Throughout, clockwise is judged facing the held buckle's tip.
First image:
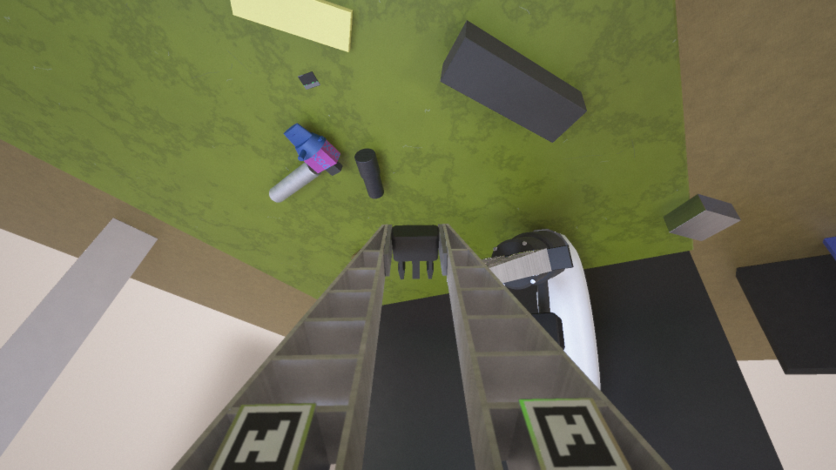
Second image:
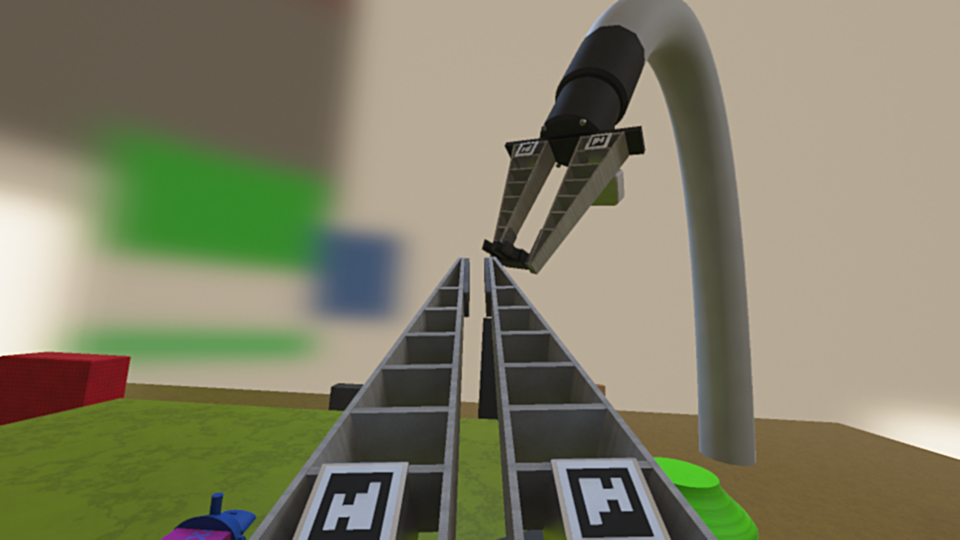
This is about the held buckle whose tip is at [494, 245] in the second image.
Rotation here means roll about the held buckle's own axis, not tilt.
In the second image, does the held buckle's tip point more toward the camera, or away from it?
Toward
